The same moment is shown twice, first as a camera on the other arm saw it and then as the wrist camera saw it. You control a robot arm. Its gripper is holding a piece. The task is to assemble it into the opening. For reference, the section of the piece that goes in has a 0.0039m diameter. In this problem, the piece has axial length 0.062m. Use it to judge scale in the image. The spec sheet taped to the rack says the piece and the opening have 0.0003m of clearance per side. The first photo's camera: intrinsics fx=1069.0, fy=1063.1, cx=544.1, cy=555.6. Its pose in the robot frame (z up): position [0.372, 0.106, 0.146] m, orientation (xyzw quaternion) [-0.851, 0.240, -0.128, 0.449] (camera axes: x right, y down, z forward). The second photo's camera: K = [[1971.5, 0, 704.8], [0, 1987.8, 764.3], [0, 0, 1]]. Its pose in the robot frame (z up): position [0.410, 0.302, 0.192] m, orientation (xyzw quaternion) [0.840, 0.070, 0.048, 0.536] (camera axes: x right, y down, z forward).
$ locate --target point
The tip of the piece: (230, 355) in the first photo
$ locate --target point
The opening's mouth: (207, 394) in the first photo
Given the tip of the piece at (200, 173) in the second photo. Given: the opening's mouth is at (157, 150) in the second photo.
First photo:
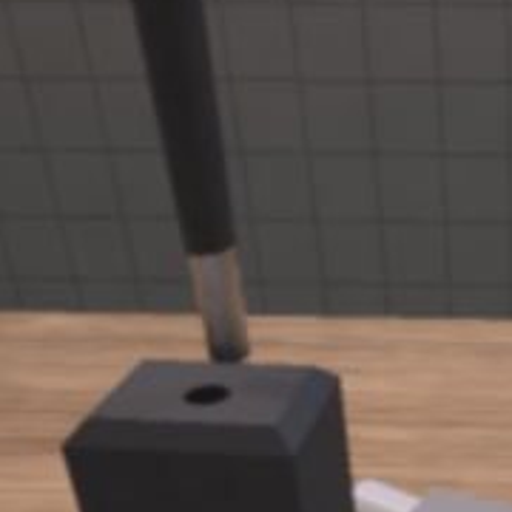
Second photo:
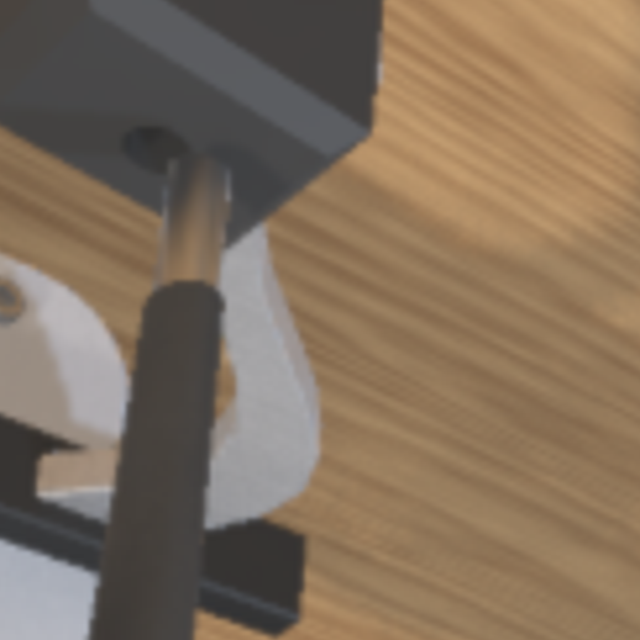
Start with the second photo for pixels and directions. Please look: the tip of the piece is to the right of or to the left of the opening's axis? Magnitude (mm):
3 mm right
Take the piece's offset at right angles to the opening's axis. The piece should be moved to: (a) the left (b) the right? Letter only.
a
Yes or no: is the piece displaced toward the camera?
Yes
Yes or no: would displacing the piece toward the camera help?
No
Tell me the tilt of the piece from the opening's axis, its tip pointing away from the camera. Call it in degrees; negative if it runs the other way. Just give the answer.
0
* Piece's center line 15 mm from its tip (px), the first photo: (201, 192)
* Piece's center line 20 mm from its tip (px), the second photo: (166, 438)
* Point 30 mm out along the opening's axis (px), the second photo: (100, 554)
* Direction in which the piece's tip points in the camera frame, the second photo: [-0.01, -0.91, 0.42]
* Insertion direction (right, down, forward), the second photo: [-0.01, -0.91, 0.42]
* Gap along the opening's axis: 3 mm
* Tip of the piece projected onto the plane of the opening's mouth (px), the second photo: (205, 140)
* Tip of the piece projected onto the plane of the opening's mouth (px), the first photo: (235, 381)
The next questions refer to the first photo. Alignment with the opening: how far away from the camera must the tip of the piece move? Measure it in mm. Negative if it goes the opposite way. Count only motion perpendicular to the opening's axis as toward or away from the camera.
-2
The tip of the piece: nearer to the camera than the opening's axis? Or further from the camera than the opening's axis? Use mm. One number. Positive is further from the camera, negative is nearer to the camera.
2
